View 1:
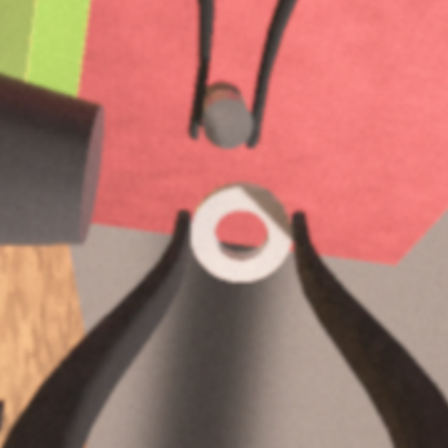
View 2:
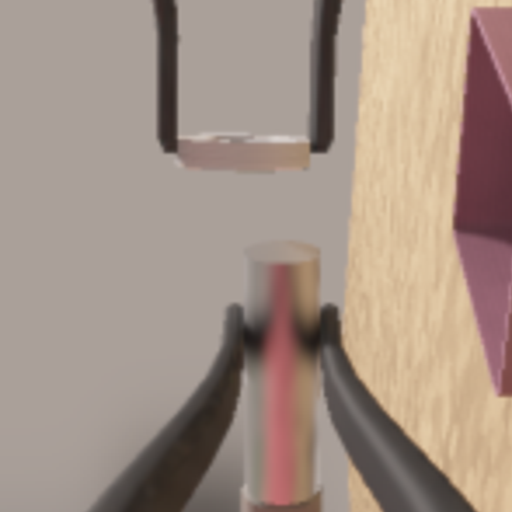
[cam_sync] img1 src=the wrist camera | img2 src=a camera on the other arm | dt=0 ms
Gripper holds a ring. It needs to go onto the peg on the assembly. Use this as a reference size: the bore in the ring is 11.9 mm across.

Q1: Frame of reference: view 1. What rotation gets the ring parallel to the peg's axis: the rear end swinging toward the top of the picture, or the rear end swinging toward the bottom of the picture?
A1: up
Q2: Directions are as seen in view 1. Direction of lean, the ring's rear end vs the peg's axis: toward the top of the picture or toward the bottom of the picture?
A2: down
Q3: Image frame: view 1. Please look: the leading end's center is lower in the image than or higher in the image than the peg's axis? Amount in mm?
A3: lower, 22 mm
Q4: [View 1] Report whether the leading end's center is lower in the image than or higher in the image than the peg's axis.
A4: lower
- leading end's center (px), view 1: (241, 228)
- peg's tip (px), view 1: (227, 124)
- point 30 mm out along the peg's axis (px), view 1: (231, 140)
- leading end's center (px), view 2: (242, 166)
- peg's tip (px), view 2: (282, 251)
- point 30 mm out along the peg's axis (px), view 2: (282, 45)
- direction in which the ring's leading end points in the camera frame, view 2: [-0.02, 0.98, 0.18]
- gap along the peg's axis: 8 mm
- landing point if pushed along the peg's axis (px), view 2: (243, 213)
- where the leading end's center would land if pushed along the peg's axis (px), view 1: (239, 220)
